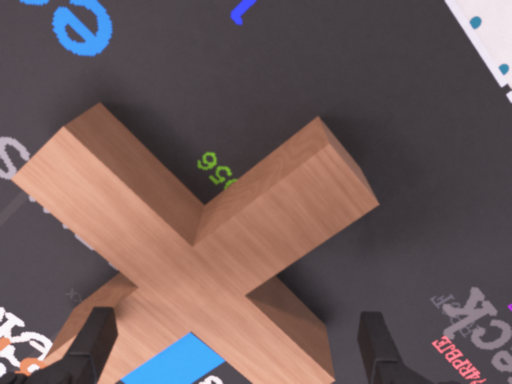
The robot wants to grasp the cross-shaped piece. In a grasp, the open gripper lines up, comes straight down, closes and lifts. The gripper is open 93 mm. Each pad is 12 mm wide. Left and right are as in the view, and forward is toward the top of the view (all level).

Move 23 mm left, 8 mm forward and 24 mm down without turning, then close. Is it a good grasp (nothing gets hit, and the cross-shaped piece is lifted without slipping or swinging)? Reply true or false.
true
